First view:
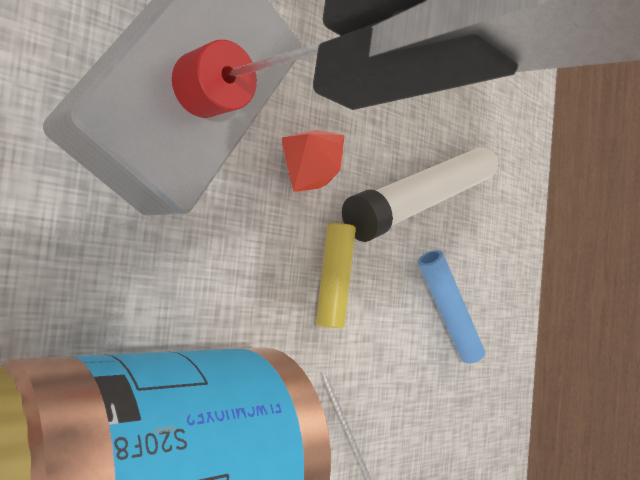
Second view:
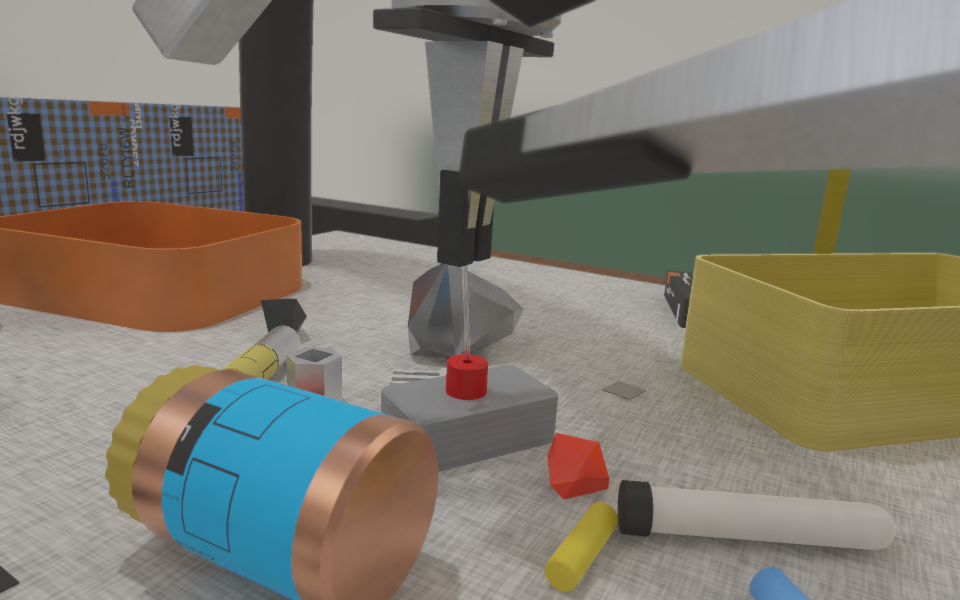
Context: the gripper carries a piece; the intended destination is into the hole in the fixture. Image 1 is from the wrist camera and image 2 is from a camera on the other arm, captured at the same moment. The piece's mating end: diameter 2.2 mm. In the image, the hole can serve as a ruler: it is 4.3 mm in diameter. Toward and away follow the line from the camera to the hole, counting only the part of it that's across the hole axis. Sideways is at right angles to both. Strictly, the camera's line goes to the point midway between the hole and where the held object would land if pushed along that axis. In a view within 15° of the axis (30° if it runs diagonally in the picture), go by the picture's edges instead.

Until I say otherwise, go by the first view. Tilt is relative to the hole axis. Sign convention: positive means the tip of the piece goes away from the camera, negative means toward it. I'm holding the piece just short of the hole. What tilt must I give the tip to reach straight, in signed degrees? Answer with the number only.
-5
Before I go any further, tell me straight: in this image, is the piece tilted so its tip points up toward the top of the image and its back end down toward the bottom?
Yes
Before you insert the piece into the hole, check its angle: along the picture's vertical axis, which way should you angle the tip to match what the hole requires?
Down
